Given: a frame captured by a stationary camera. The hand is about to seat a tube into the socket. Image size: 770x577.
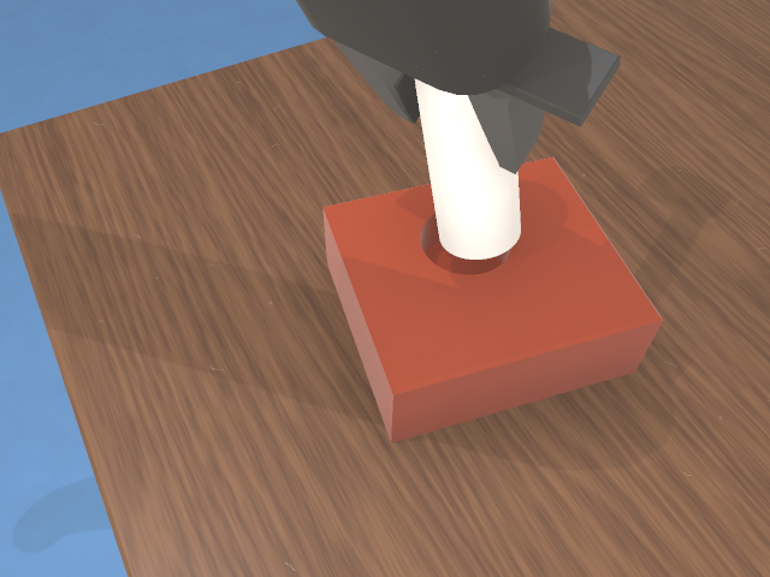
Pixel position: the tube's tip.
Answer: (479, 231)

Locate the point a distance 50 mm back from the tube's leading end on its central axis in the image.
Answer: (470, 140)

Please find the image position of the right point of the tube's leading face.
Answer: (520, 231)

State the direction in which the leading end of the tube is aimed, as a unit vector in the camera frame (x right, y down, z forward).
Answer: [0.16, 0.69, 0.71]

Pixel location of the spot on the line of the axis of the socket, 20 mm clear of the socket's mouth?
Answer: (470, 209)

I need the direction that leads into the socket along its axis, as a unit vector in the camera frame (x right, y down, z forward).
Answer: [-0.02, 0.60, 0.80]

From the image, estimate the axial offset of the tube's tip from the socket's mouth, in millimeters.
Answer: 5.2 mm

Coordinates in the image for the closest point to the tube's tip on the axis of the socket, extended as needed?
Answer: (466, 231)

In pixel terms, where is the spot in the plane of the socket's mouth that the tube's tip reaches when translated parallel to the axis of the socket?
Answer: (478, 239)

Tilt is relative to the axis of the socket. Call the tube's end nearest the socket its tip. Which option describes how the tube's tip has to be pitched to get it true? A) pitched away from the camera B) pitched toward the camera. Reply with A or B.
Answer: A

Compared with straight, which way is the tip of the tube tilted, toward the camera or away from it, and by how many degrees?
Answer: Toward the camera, 5°

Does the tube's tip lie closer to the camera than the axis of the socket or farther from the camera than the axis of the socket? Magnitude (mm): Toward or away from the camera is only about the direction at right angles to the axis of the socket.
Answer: farther, 1.2 mm

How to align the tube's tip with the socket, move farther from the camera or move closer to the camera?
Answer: closer

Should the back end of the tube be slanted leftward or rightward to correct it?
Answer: It should be slanted rightward.

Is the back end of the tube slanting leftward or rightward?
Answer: It slants leftward.
